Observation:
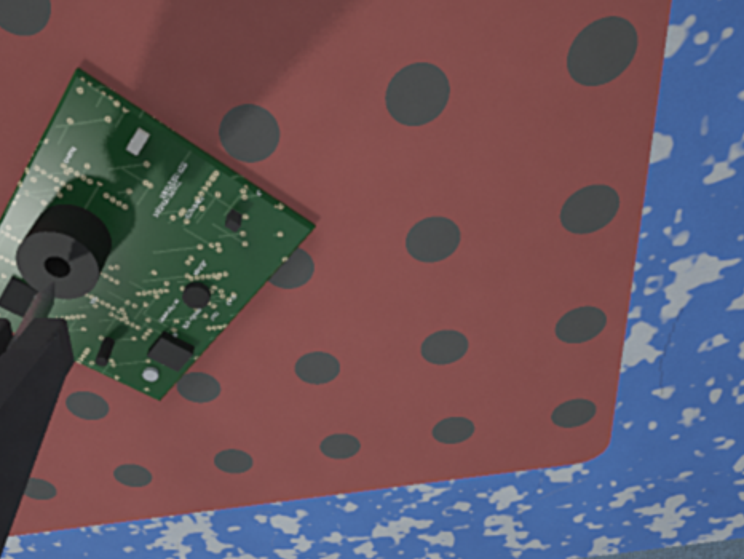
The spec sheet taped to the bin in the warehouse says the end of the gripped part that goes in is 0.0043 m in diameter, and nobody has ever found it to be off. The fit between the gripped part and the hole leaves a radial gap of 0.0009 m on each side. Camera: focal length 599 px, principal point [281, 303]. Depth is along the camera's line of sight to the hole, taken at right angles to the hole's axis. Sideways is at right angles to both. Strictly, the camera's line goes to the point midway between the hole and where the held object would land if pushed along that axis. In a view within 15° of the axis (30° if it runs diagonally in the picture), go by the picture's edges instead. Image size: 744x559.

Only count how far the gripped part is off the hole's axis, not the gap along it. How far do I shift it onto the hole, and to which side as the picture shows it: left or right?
1 mm to the left
